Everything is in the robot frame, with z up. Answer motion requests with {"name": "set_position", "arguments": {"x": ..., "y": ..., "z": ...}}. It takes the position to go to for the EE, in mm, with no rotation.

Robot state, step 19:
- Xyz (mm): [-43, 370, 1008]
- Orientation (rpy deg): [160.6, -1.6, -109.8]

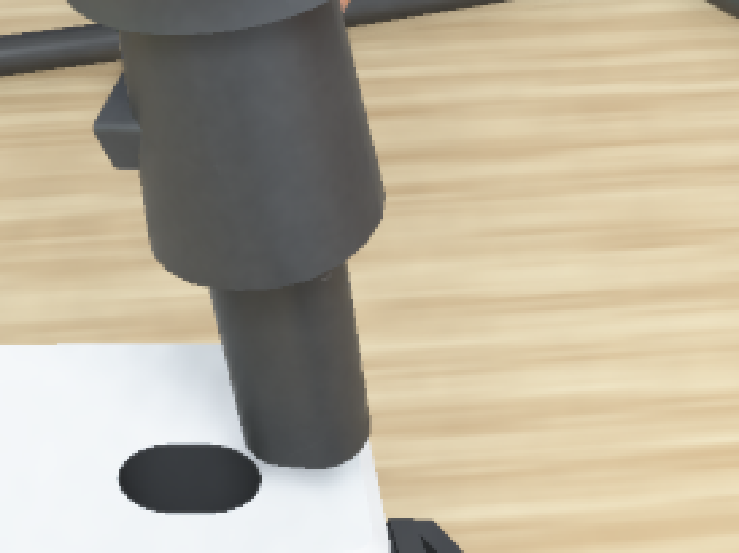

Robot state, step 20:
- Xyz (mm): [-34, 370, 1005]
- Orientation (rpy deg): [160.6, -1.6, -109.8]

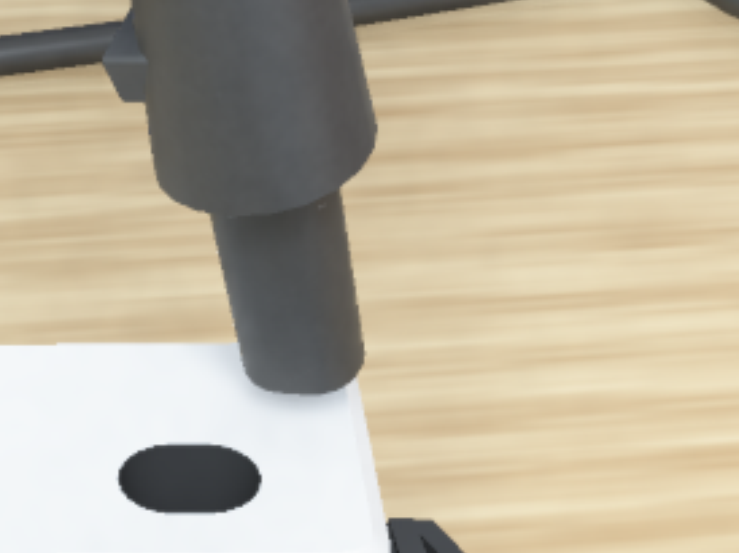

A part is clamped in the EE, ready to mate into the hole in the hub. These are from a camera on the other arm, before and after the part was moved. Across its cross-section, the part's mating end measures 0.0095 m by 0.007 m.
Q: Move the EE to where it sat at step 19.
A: {"name": "set_position", "arguments": {"x": -43, "y": 370, "z": 1008}}

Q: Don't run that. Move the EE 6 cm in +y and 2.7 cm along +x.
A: {"name": "set_position", "arguments": {"x": -7, "y": 430, "z": 1005}}
